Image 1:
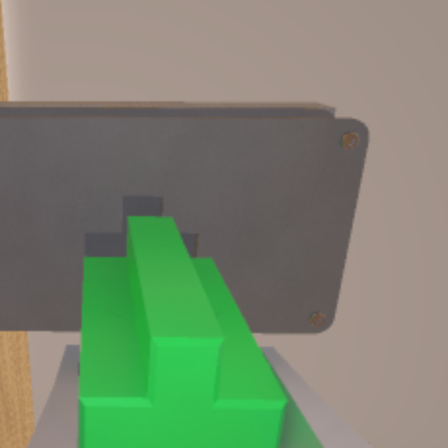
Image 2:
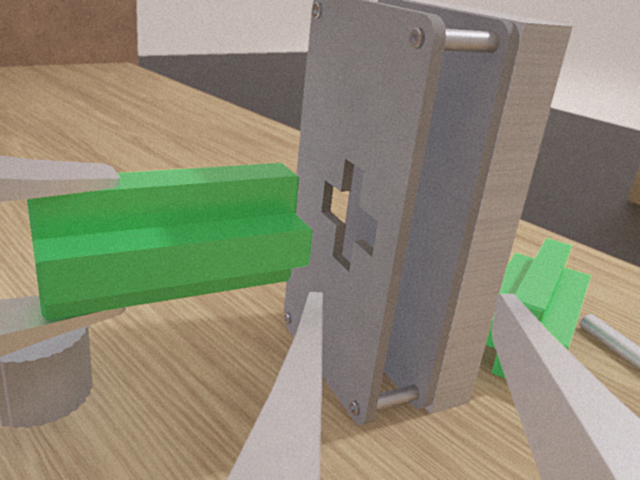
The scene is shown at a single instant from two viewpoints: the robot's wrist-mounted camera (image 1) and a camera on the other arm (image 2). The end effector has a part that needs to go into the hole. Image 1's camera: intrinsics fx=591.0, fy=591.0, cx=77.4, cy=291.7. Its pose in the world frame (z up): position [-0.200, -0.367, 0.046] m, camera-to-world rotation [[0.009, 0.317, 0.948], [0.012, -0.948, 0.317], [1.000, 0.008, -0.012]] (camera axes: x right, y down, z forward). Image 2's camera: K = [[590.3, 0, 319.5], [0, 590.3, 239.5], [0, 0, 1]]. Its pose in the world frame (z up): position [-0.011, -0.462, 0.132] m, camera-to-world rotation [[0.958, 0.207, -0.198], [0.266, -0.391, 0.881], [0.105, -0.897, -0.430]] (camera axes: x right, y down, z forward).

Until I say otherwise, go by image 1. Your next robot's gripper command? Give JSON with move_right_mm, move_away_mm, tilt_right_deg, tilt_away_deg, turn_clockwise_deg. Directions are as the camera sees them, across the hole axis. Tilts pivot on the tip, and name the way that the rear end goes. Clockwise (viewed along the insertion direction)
{"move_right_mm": 0.1, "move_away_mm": 0.0, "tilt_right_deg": 1, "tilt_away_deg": 0, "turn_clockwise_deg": 0}

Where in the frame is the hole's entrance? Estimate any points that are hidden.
(140, 251)

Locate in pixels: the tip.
(146, 275)

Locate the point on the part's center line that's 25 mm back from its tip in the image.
(155, 317)

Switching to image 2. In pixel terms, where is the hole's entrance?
(347, 216)

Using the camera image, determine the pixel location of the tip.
(288, 222)

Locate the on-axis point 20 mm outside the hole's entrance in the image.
(286, 222)

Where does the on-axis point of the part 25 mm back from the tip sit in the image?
(203, 231)

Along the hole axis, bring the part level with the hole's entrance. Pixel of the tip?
(347, 216)

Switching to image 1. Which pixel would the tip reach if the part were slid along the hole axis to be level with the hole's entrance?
(140, 251)
